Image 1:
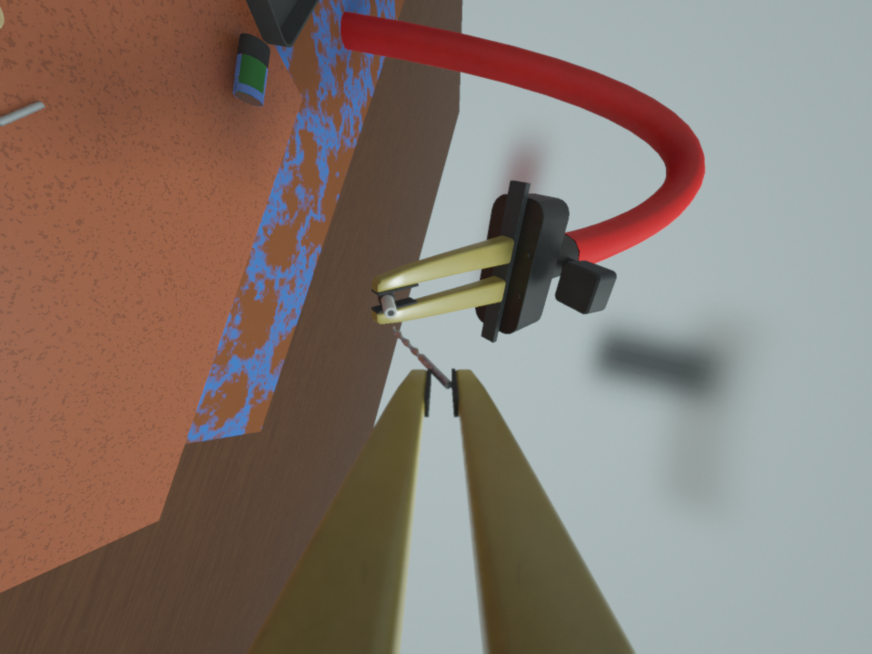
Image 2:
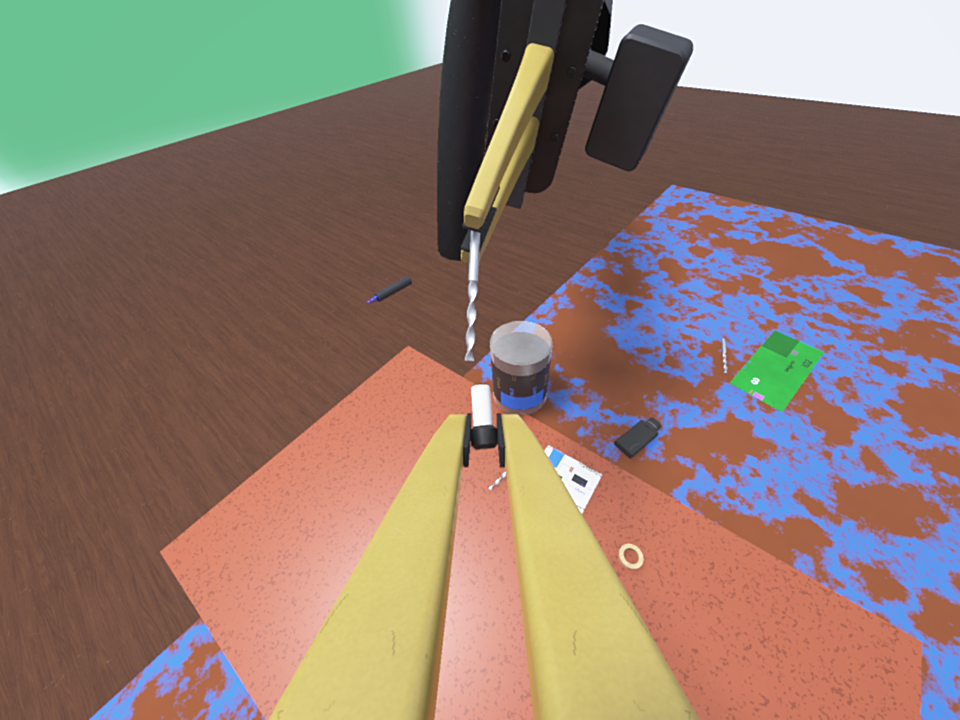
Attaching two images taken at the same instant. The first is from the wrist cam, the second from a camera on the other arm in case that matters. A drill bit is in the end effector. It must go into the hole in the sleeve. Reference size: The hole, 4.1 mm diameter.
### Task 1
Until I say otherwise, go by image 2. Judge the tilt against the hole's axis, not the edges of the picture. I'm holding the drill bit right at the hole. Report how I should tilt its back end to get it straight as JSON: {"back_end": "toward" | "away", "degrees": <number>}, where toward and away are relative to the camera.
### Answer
{"back_end": "away", "degrees": 15}

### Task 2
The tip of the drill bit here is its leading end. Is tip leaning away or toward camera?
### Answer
away

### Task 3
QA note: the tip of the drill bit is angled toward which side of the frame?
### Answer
Left

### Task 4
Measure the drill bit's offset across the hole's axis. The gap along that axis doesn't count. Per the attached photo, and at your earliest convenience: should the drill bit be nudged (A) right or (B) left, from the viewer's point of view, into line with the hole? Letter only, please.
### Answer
A

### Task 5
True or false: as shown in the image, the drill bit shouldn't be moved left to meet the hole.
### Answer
True
